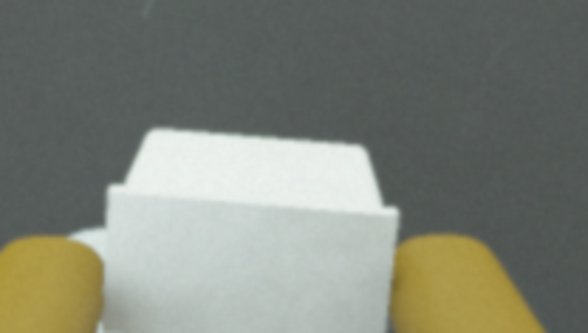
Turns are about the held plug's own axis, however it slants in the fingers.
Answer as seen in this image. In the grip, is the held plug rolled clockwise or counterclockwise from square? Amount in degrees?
4° clockwise
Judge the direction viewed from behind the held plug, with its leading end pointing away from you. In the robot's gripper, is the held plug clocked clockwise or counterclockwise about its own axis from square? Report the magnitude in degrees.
4° clockwise
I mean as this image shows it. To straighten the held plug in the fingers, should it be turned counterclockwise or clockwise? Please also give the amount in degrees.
4° counterclockwise
